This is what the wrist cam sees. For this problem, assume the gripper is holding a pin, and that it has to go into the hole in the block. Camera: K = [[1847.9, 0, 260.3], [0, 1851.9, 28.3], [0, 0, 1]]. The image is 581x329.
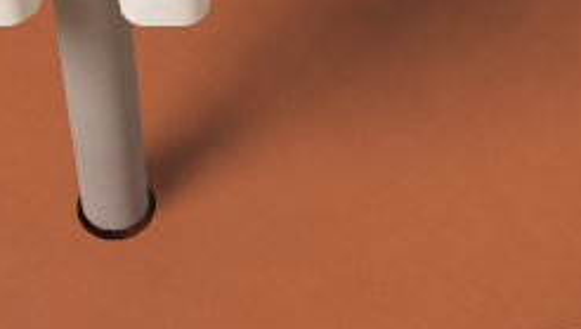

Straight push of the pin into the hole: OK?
Yes. It's lined up and straight, so slide it straight in.
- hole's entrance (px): (116, 206)
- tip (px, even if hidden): (115, 205)
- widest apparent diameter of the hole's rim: 79 px
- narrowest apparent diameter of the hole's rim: 67 px
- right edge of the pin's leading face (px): (140, 202)
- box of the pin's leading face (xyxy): [91, 185, 140, 227]
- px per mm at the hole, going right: 11.9
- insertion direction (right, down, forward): [0.00, 0.61, 0.79]
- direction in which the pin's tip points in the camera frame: [0.00, 0.61, 0.79]
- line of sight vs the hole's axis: 32 deg
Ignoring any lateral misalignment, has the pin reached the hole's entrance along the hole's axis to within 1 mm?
yes
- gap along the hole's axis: 0 mm
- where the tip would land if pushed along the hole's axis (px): (116, 207)
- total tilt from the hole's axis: 0 deg
